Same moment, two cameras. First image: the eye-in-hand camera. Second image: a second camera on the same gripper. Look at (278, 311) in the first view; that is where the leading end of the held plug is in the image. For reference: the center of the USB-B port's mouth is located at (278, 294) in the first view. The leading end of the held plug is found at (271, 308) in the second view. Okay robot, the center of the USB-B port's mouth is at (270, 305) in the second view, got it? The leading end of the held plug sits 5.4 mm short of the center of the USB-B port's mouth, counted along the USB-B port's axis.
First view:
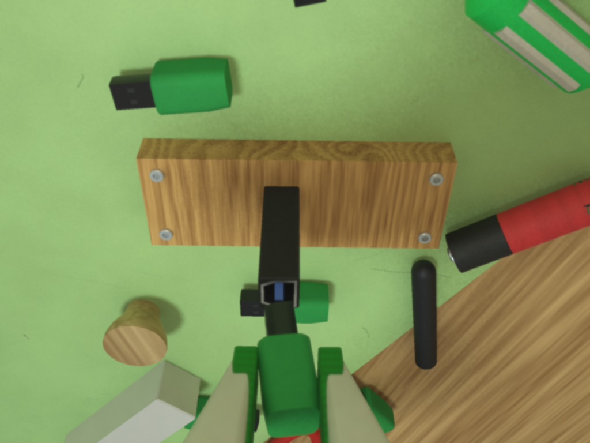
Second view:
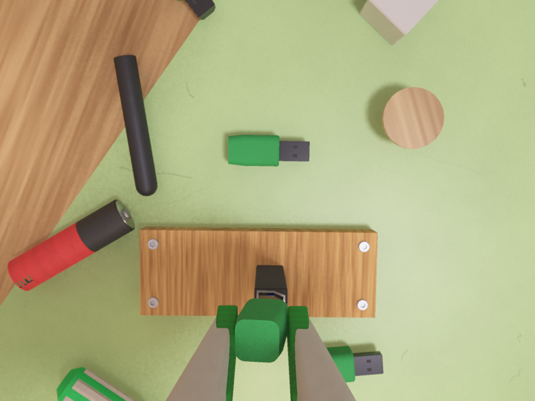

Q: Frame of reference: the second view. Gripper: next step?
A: Swing the held plug's rear end 7.2 degrees to the right, pivoting on its tip. Move the held plug 1 mm further from the camera. Then slide it straight in.
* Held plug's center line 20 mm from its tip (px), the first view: (287, 376)
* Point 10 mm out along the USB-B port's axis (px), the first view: (278, 323)
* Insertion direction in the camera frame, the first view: [0.00, -0.65, 0.76]
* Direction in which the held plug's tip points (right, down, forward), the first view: [-0.12, -0.65, 0.75]
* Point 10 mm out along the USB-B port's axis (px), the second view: (271, 314)
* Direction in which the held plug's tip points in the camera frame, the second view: [0.12, -0.06, 0.99]
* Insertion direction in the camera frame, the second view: [-0.01, -0.07, 1.00]
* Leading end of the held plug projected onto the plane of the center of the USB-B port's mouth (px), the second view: (270, 303)
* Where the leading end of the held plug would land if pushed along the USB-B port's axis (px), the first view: (278, 295)
